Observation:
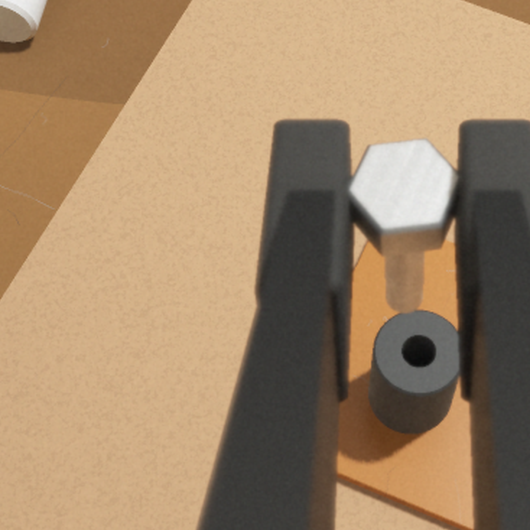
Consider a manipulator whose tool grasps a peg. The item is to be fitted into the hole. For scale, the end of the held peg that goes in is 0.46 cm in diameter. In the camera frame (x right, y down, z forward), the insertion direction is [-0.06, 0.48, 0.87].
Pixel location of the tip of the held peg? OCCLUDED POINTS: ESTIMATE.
[404, 297]

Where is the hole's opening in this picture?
[419, 351]

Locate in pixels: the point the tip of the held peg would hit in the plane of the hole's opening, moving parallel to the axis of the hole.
[387, 407]

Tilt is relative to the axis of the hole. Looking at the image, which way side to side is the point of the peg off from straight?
Right

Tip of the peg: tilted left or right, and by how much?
Right by 3.6°

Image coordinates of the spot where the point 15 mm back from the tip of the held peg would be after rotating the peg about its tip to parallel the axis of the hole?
[412, 243]

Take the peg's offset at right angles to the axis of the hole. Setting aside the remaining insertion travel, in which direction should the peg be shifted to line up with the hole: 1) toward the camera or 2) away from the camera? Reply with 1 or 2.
2

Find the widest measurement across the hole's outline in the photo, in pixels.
35

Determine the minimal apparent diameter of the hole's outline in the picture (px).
32

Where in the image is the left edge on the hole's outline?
[401, 348]

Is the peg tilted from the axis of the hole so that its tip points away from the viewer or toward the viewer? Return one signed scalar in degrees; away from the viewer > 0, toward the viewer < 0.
0.7

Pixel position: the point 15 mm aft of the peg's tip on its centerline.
[404, 244]

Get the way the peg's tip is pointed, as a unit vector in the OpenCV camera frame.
[0.00, 0.48, 0.88]

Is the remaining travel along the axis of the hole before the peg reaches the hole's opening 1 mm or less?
no
